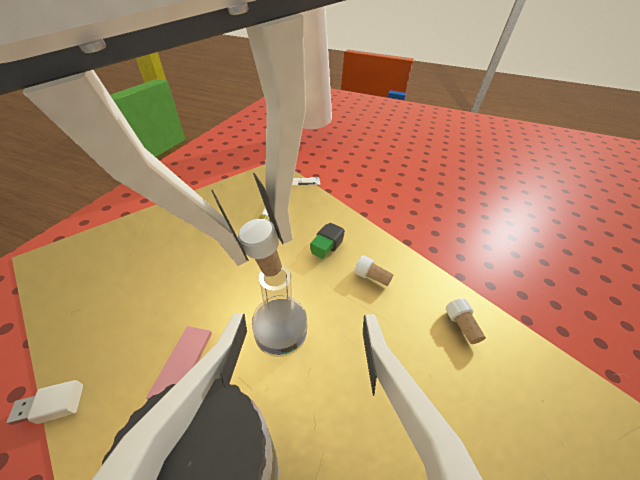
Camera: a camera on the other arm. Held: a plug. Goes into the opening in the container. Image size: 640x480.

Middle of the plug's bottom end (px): (271, 267)
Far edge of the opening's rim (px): (274, 268)
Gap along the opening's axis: 10 mm
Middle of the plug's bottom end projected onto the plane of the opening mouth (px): (272, 278)
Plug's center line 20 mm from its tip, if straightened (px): (268, 242)
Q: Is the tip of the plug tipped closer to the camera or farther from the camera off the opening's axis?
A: Farther
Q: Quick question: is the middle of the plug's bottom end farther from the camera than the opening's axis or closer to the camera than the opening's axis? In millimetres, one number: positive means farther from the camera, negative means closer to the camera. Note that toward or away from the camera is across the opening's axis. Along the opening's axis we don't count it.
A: -1
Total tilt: 10.6 degrees
